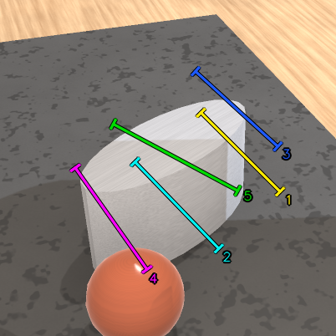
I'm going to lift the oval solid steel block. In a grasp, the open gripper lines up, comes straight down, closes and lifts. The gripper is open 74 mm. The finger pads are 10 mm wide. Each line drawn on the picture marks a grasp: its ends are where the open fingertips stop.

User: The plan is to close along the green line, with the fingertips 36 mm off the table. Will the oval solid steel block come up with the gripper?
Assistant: Yes.
